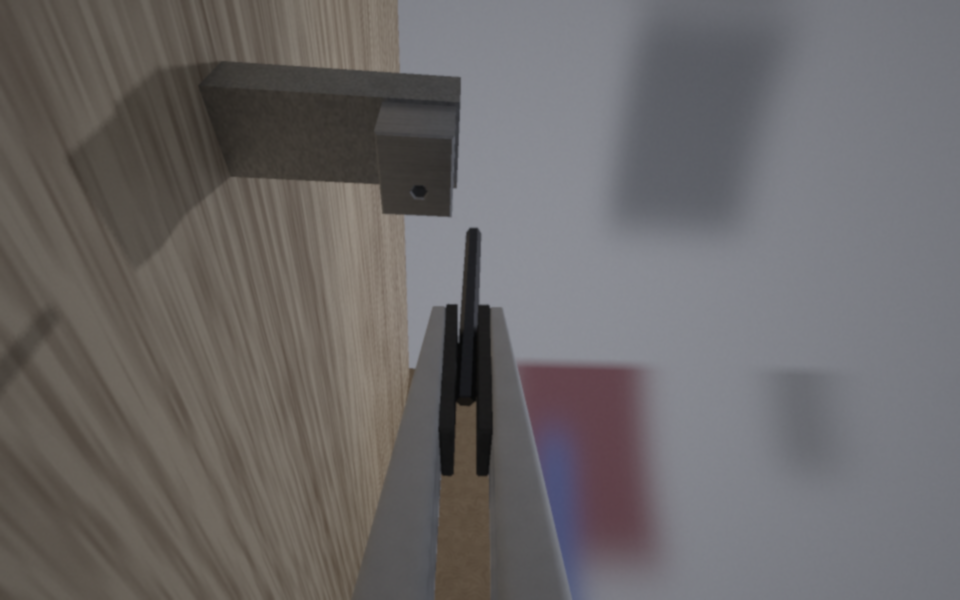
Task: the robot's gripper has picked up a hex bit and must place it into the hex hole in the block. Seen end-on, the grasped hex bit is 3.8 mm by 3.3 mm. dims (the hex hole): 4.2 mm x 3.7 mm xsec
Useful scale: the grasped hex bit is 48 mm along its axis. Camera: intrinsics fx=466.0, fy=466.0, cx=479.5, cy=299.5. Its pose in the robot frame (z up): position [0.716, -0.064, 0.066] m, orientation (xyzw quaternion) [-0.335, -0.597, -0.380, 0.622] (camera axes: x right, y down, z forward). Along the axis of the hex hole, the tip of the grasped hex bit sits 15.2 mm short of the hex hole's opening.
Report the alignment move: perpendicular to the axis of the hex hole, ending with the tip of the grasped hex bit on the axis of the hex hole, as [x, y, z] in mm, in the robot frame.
[-0.1, -0.4, -14.4]
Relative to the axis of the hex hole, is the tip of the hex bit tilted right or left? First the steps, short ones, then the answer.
Tip at (473, 232)
30 mm back along its center line: (469, 324)
If it were straight, that would be at (474, 325)
The difference has a component of 6.0 px left
At about 4.97 px/mm, that's 6.0 / 4.97 = 1.2 mm
Its tail end leans asin(1.2 / 30) = 2° that way, so its tip points right
Answer: Right
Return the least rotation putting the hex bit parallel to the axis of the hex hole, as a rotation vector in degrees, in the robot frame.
[-1, -2, 1]
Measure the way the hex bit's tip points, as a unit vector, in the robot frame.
[-0.97, 0.26, 0.04]
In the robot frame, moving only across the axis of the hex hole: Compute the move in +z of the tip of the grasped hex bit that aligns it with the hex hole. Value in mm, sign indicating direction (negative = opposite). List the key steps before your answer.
Move right ≈ -14.4 mm, along [0.01, 0.03, 1.00]
Move away from the camera ≈ 0.0 mm, along [0.24, 0.97, -0.03]
z: -14.4 × 1.0 + 0.0 × -0.03 = -14.4 mm
Answer: -14.4
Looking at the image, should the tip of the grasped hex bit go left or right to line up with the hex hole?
Left
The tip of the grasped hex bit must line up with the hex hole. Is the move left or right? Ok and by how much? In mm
Left, 14.4 mm
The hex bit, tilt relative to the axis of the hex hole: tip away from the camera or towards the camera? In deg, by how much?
Away, 1°
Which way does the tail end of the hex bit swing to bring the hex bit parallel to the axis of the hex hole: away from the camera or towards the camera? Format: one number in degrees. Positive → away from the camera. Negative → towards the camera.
1
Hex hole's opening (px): (419, 192)
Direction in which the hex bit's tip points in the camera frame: [0.02, -0.72, 0.70]
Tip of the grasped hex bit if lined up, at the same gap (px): (414, 228)
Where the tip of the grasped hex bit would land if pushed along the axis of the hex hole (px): (473, 196)
